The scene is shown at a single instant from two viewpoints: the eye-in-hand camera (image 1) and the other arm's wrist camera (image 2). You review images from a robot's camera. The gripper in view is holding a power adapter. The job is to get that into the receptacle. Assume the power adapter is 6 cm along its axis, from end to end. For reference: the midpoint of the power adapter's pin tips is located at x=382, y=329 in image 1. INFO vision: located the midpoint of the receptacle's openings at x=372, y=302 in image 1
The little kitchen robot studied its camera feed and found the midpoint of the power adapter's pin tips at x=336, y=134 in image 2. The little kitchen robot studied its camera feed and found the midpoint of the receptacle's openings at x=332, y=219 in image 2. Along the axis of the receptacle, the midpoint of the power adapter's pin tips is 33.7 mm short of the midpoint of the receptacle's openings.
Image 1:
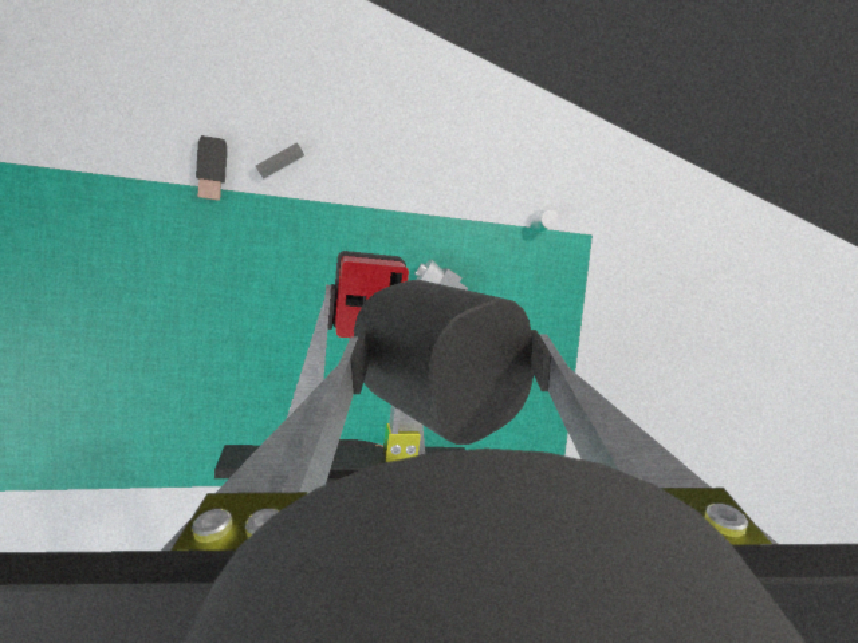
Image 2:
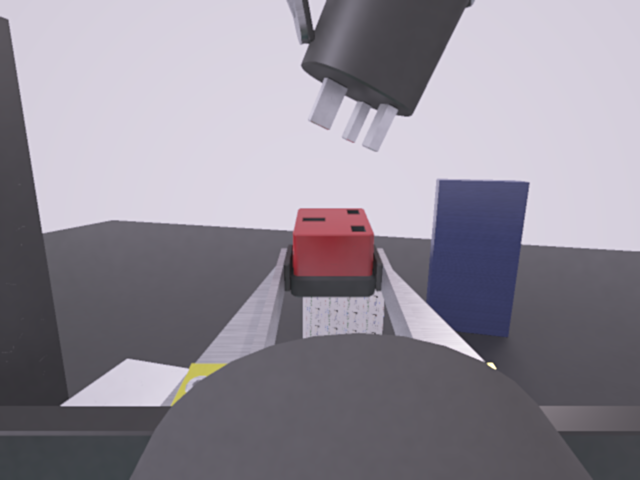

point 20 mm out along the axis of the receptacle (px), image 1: x=376, y=313
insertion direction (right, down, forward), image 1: [-0.21, -0.27, 0.94]
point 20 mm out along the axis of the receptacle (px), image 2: x=332, y=170
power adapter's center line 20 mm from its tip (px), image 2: x=360, y=80
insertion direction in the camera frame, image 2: [0.00, 0.93, 0.36]
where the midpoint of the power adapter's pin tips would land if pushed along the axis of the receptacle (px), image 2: x=334, y=221
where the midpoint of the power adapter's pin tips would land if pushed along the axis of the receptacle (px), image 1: x=373, y=308
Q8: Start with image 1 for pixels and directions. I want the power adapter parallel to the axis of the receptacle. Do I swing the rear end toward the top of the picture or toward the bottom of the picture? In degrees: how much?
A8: 1 degree down
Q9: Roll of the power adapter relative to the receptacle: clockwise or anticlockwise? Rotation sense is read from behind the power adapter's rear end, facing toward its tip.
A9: anticlockwise
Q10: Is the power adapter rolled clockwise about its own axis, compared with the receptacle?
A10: no
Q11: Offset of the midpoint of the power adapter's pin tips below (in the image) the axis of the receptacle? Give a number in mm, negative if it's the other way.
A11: 3
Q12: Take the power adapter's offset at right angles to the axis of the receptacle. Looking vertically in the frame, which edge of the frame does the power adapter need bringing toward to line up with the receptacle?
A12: The top edge
